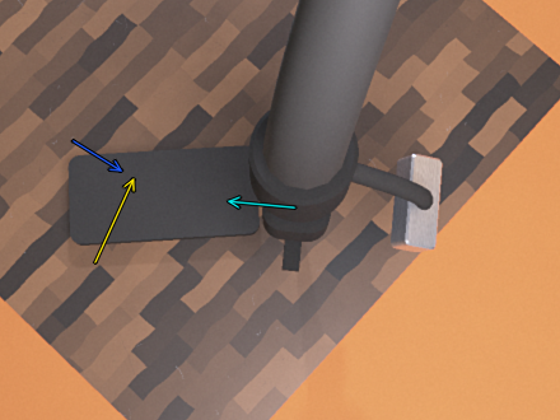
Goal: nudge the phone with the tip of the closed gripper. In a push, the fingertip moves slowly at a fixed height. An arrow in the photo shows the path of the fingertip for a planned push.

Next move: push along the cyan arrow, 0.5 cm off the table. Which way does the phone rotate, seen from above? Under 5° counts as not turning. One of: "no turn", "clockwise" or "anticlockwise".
no turn
